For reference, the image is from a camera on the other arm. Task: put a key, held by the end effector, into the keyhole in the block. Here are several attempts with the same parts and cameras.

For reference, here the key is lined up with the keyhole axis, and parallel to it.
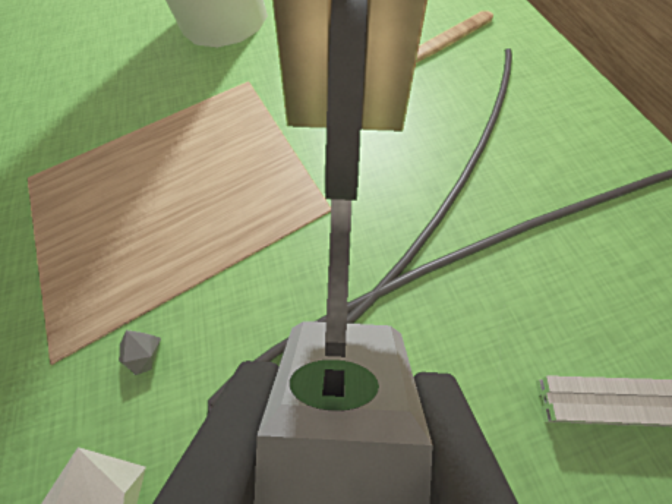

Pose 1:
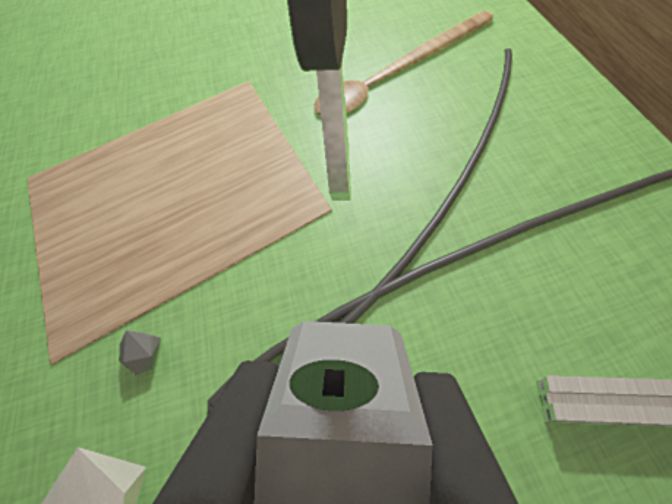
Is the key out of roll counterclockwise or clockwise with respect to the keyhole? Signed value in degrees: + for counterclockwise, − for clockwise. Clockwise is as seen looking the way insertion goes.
-2
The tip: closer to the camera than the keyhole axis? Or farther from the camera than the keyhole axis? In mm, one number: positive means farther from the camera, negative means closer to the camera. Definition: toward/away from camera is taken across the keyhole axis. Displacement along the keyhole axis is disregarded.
+4
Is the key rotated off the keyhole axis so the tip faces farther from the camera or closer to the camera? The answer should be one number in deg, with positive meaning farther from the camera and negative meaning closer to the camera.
+30
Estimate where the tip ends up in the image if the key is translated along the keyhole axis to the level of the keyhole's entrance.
(334, 366)
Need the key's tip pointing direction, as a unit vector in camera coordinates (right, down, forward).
[0.07, 0.86, 0.50]

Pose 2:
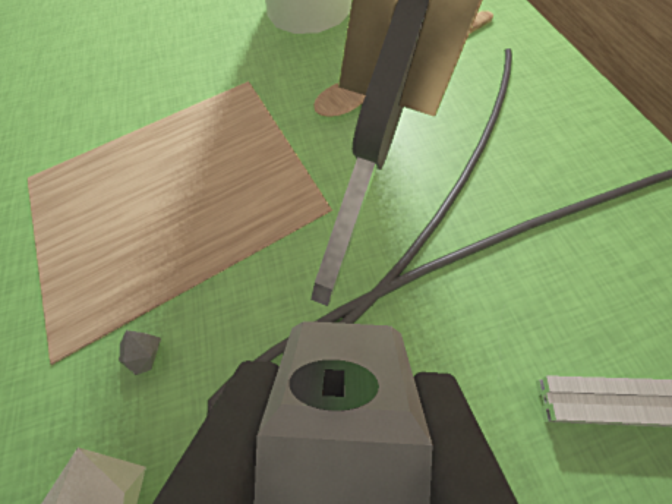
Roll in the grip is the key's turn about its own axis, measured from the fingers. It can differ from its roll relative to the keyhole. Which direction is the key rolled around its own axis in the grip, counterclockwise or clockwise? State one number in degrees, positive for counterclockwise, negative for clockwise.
0
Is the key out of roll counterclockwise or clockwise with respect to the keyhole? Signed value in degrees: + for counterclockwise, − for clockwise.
-7
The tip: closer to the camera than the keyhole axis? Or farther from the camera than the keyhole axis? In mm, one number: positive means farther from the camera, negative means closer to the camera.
+5
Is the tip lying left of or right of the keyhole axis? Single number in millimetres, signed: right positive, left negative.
-2
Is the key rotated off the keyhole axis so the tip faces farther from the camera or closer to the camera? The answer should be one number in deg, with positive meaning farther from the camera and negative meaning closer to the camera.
-6
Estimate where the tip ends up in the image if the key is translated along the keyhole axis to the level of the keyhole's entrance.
(317, 364)
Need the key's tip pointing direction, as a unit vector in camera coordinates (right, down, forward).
[-0.33, 0.94, -0.09]

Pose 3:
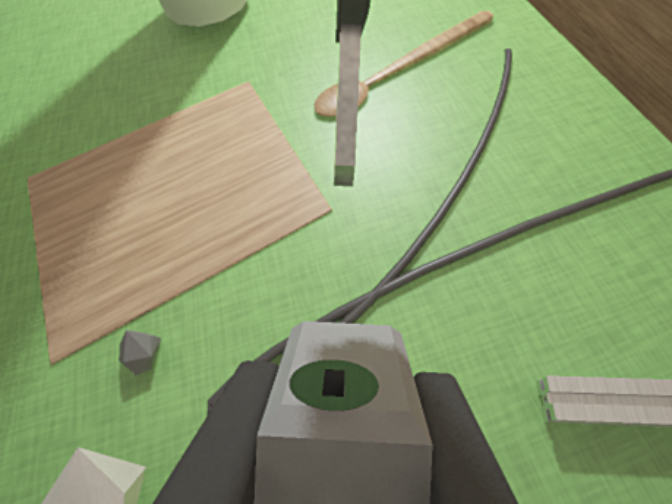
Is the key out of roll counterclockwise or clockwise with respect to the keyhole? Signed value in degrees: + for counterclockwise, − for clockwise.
+3
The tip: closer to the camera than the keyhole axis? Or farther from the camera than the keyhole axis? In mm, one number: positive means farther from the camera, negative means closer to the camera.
+2
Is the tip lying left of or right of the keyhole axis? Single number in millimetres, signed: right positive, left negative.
0
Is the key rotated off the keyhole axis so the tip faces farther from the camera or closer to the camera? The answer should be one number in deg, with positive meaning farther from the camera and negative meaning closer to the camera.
0
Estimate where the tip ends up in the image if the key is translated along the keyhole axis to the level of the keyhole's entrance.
(334, 375)
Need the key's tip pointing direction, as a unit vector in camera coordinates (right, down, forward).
[-0.04, 1.00, 0.01]

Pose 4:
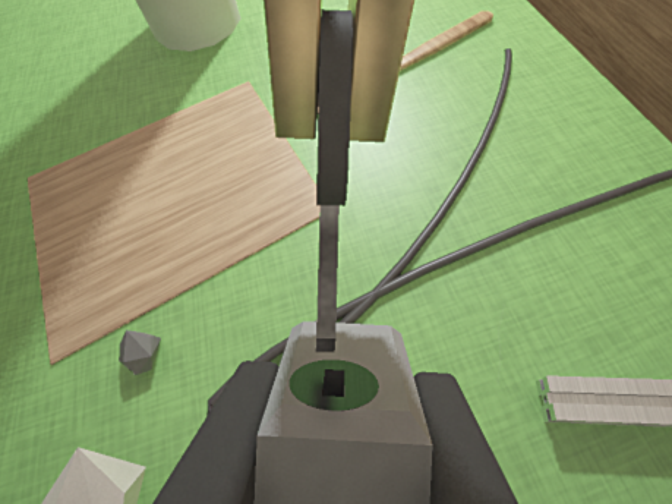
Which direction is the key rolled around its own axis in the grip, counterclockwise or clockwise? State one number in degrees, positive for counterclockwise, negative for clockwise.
0
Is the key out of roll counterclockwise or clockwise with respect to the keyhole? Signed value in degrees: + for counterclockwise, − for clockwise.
+4
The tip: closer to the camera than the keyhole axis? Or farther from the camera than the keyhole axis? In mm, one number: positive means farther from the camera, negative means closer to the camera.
+4
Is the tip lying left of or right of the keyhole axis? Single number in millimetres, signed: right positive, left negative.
-1
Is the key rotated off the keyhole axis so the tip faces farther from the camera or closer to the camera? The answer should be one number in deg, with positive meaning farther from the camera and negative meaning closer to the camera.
0
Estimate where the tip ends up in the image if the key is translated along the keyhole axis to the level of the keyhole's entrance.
(324, 367)
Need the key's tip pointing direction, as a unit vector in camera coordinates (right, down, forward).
[-0.03, 1.00, 0.00]

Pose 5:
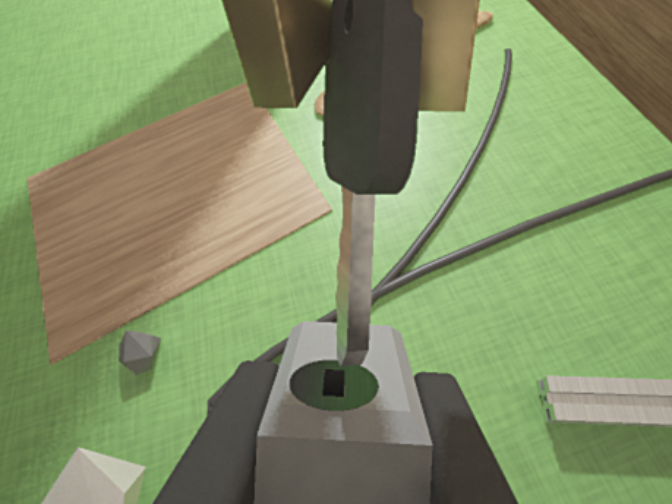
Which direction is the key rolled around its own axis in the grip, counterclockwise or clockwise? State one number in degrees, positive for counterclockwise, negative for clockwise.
+29
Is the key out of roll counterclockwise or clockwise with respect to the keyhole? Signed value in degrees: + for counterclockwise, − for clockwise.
+16
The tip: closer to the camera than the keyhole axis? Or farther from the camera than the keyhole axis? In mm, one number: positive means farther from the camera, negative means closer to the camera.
-5
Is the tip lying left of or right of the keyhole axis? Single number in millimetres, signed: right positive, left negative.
+2
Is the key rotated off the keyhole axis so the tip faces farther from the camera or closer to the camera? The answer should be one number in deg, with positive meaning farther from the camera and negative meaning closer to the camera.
+2
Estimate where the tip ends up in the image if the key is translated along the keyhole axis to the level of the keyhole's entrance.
(347, 407)
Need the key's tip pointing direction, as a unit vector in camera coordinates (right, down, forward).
[-0.04, 1.00, 0.05]
